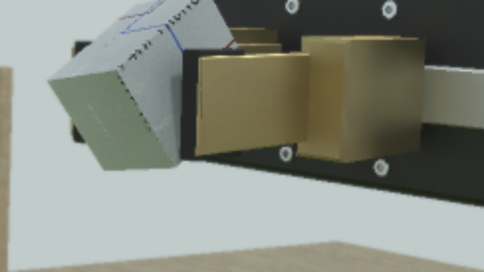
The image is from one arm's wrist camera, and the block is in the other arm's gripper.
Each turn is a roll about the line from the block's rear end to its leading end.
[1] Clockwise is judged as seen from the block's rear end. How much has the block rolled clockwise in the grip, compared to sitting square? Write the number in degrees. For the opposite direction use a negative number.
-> 11
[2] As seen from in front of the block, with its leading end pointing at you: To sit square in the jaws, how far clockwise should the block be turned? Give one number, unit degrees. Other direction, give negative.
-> 11
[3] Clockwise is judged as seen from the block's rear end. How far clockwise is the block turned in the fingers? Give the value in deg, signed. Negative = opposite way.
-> 11
